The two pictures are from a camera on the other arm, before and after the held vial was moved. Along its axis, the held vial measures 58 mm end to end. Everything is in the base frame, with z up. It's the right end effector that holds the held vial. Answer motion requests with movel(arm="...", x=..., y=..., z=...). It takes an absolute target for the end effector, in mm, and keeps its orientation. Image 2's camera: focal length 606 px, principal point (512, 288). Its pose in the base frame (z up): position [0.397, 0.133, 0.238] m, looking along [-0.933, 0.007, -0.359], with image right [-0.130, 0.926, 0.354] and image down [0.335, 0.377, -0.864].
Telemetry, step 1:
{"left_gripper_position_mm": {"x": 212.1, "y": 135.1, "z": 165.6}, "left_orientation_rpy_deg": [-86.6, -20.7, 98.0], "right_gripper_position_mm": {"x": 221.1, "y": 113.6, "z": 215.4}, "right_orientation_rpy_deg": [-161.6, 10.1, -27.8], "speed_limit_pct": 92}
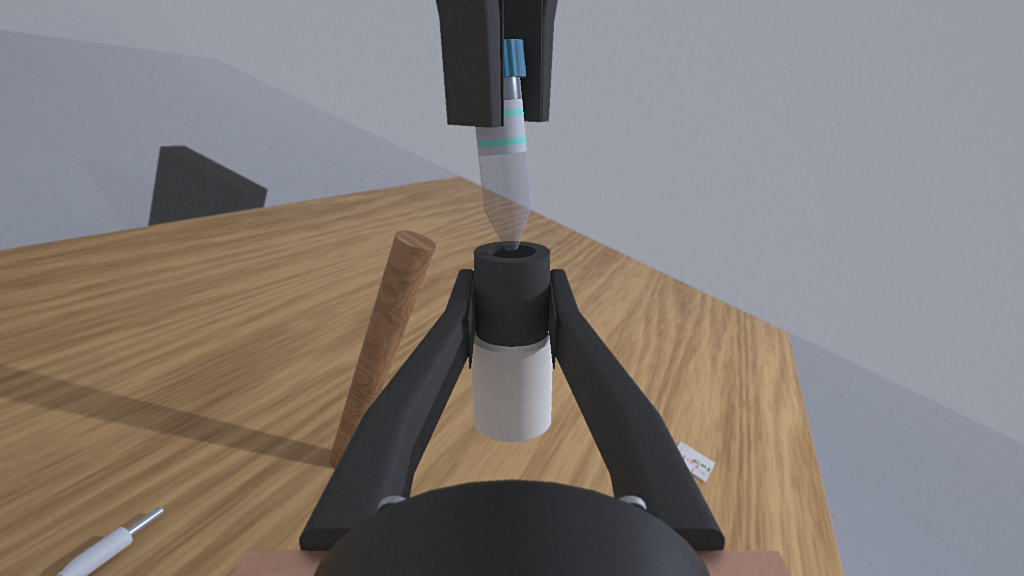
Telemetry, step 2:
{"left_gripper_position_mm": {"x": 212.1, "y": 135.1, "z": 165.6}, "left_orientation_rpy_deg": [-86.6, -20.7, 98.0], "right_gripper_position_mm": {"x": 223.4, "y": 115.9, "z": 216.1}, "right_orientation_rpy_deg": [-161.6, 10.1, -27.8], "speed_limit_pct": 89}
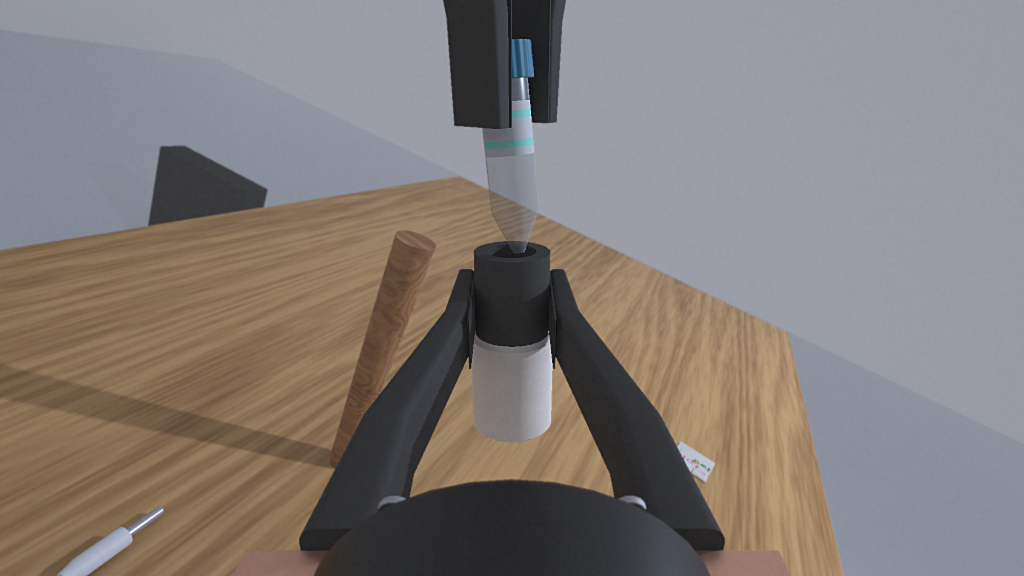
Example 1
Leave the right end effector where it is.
movel(arm="right", x=223.4, y=115.9, z=216.1)
